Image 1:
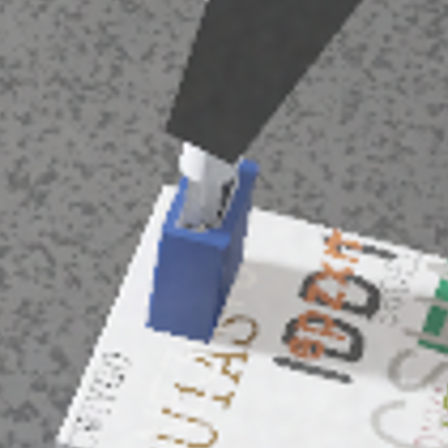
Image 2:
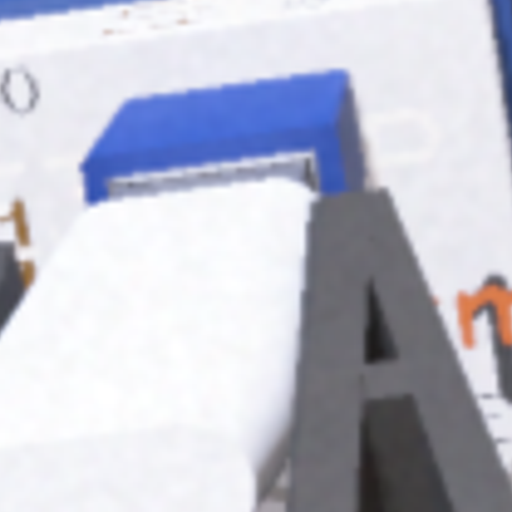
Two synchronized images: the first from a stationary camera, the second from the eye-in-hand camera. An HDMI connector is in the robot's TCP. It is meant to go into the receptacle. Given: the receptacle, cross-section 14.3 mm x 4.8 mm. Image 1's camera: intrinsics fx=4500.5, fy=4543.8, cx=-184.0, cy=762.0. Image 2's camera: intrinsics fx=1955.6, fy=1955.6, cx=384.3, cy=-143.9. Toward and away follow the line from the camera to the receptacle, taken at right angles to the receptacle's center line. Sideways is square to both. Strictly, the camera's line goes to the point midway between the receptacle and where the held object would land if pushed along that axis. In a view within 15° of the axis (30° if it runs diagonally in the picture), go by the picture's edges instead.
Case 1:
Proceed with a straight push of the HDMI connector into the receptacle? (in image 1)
Yes. It's lined up and straight, so slide it straight in.
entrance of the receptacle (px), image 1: (210, 197)
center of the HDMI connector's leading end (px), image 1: (209, 196)
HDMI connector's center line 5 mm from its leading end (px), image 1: (214, 168)
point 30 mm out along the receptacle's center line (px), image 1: (239, 23)
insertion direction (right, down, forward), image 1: [-0.06, 0.67, 0.74]
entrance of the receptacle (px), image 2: (216, 203)
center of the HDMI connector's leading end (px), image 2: (216, 203)
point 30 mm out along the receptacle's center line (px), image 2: (152, 359)
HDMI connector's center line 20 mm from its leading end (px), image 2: (176, 299)
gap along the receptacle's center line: 0 mm
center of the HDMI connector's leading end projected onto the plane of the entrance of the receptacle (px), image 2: (216, 203)
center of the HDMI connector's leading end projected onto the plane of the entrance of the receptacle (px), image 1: (209, 197)
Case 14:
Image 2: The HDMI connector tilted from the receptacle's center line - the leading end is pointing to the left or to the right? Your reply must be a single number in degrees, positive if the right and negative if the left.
0
